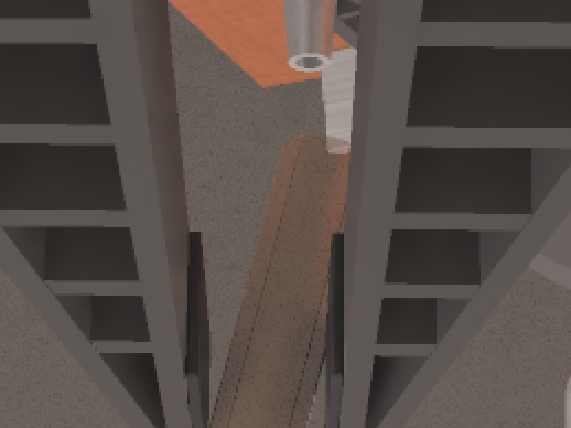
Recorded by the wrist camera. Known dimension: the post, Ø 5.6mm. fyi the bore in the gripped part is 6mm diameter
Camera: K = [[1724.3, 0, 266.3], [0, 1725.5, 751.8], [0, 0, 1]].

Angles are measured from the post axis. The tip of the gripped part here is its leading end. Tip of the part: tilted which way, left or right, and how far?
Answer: 12.9° to the right
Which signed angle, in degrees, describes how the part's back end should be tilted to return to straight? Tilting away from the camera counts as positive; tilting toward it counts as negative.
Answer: +8.8°
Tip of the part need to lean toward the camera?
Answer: Yes
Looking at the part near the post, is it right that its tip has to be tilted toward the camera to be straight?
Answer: Yes
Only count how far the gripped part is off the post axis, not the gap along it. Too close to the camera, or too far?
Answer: Too close.
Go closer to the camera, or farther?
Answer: Farther.
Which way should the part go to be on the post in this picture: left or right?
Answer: left
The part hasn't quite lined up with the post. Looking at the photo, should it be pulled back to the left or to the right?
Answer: It should be pulled back to the left.
